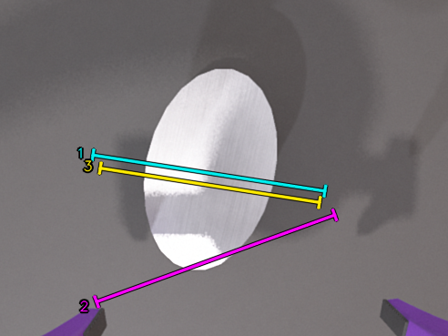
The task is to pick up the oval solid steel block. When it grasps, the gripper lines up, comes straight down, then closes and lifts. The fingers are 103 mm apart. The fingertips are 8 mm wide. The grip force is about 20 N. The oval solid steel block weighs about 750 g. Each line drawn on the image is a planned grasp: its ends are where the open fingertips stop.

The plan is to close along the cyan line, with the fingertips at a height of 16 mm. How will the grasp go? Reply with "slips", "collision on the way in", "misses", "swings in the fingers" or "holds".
holds
